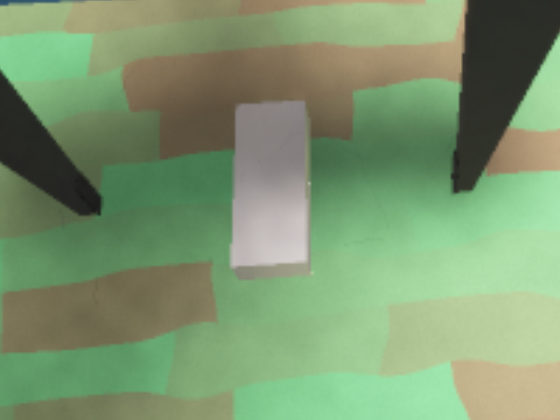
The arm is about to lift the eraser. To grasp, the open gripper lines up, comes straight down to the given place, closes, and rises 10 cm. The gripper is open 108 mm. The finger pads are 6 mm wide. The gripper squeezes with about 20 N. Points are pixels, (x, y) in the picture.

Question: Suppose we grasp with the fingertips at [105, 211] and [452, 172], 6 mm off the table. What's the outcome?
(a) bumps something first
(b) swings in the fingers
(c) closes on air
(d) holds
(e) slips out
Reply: d
